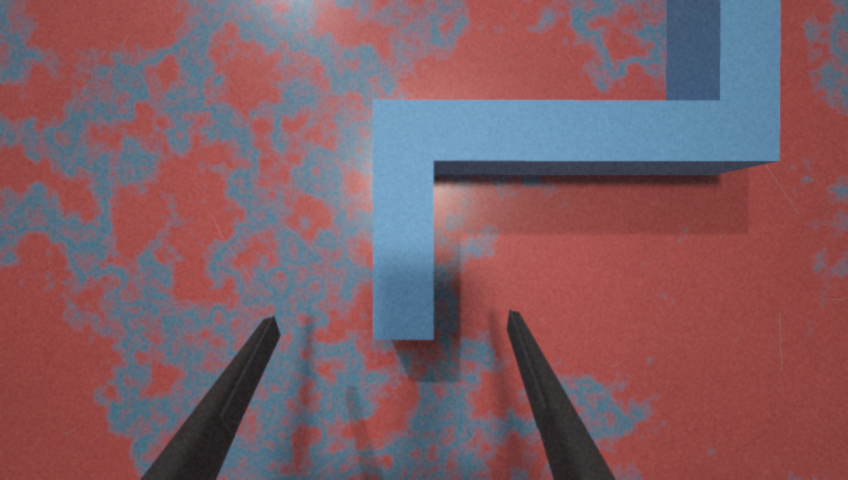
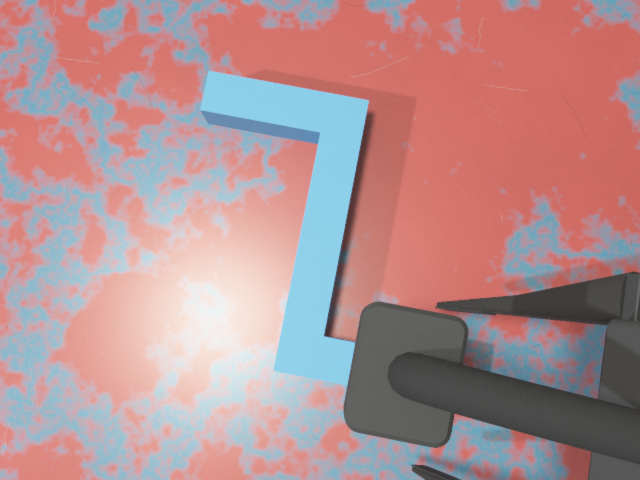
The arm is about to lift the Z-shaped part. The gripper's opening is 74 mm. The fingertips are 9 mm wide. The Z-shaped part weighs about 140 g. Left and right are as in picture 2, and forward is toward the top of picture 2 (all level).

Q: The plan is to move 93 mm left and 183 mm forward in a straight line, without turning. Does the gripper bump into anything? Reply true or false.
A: false
